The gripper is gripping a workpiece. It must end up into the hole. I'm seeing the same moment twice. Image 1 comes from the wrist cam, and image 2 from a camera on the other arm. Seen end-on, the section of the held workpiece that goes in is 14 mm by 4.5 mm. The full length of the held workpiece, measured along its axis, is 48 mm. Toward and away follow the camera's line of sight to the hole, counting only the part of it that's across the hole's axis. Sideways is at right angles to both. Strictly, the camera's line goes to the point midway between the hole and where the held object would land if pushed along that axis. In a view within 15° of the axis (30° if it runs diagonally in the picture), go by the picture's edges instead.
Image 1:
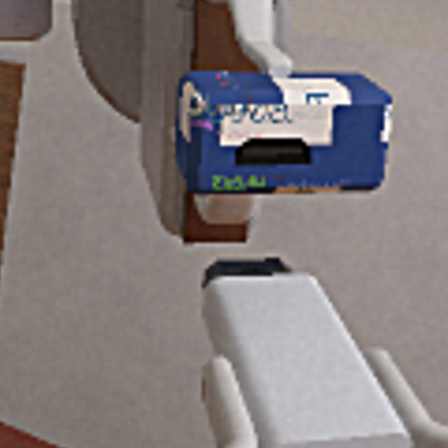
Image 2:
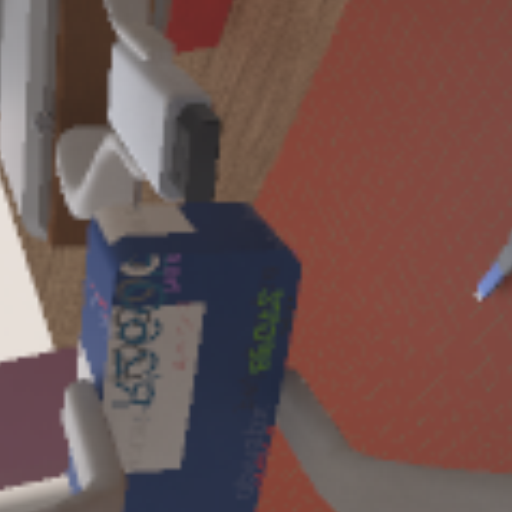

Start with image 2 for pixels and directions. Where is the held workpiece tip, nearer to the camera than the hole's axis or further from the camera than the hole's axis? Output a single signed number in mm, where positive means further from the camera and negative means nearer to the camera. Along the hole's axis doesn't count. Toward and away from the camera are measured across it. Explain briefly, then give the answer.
Image 2: tip at (203, 168), hole at (167, 318)
Image 1: tip at (246, 271), hole at (274, 151)
Let g be the gap along the axis, d the offset away from image 2's camera, and s the offset to the right in image 2
s ≈ 14.9 mm
In image 2 it looks 16.1 mm out along the axis: 0.53 g - 0.84 d + 0.1 s = 16.1
In image 1 it looks 12.0 mm out along the axis: 0.41 g + 0.89 d + 0.19 s = 12.0
Solving: g = 25.4 mm, d = -1.4 mm
Answer: -1.4

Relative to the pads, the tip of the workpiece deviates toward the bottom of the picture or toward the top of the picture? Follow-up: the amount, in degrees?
0 deg

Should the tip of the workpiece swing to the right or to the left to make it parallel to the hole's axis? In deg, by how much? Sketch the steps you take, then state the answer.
Tip at (203, 168)
30 mm back along its center line: (154, 110)
If it were straight, that would be at (151, 110)
The difference has a component of 2.2 px to the right
At about 5.86 px/mm, that's 2.2 / 5.86 = 0.4 mm
Its back end leans asin(0.4 / 30) = 1° that way, so its tip points to the left
Answer: 1 deg right

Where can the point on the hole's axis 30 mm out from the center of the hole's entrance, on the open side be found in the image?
(116, 224)

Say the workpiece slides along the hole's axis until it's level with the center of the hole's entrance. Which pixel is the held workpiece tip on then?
(264, 238)

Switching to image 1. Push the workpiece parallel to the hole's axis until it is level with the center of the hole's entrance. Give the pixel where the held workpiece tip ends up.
(216, 209)
